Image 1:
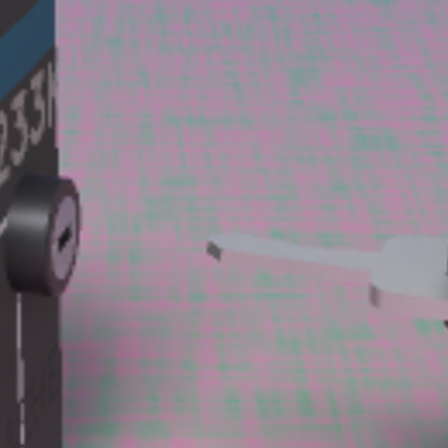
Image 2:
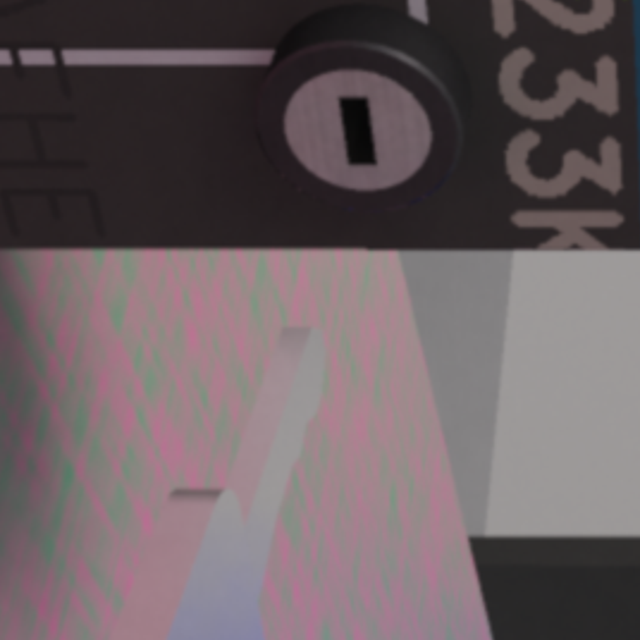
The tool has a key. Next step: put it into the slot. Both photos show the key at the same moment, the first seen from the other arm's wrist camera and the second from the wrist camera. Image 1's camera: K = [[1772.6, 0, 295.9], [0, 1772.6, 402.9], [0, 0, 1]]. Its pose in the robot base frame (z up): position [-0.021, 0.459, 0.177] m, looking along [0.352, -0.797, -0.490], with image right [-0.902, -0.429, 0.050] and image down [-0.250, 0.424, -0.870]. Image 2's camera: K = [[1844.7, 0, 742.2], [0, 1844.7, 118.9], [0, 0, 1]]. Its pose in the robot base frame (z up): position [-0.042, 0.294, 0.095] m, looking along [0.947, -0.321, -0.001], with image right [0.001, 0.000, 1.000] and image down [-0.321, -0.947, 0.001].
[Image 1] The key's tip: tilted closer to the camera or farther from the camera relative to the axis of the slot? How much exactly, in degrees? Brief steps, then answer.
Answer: If it were straight, the key would be seen about 79° from end-on
It's seen about 76° from end-on
Its back end leans 79 - 76 = 3° closer to the camera, so its tip points farther from the camera
So: 3° farther
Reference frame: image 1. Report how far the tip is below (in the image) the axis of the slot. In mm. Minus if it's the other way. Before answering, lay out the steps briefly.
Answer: Tip at (209, 243), slot at (64, 237)
Gap along the axis ≈ 22.4 mm
Pushed straight in, it lands at (75, 227)
Its miss has a component of 11.1 px up in the image
Scale that way ≈ 6.22 px/mm
Offset = 11.1 / 6.22 = 1.8 mm
So: -1.8
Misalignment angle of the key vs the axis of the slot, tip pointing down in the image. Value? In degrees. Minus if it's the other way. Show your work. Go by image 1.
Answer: Tip at (209, 243)
30 mm back along its center line: (391, 270)
If it were straight, that would be at (393, 265)
The difference has a component of 5.2 px down in the image
At about 6.32 px/mm, that's 5.2 / 6.32 = 0.8 mm
Its back end leans asin(0.8 / 30) = 2° that way, so its tip points up in the image
So: -2
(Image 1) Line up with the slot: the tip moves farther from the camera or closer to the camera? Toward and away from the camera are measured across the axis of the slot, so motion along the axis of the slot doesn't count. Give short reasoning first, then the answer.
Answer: Image 1: tip at (209, 243), slot at (64, 237)
Image 2: tip at (310, 340), slot at (357, 131)
Let g be the gap along the axis, d the offset away from image 1's camera, and s the offset downward in image 1
s ≈ -1.8 mm
In image 1 it looks 23.1 mm out along the axis: 0.96 g + 0.26 d = 23.1
In image 2 it looks 18.0 mm out along the axis: 0.59 g + 0.8 d - 0.07 s = 18.0
Solving: g = 22.5 mm, d = 5.7 mm
So: Closer
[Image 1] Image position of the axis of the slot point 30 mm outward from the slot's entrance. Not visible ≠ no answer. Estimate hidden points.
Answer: (248, 259)
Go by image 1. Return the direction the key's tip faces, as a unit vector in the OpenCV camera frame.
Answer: [-0.97, -0.16, 0.17]
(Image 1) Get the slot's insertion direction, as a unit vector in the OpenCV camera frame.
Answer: [-0.98, -0.13, 0.13]
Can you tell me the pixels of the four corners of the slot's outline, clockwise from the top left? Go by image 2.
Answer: (337, 96), (368, 96), (377, 165), (348, 165)
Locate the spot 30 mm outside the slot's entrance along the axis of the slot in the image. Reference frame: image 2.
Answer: (291, 346)
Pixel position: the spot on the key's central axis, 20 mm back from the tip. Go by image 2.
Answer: (255, 505)
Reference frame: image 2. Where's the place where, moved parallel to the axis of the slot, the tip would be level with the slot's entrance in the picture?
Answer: (356, 183)
